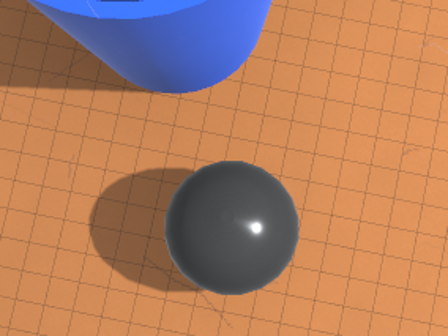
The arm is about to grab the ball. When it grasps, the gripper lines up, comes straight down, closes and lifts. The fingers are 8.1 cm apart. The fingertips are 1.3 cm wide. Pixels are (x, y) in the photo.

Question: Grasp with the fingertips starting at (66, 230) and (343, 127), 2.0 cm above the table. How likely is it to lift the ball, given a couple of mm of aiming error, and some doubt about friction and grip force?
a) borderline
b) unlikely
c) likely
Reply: a
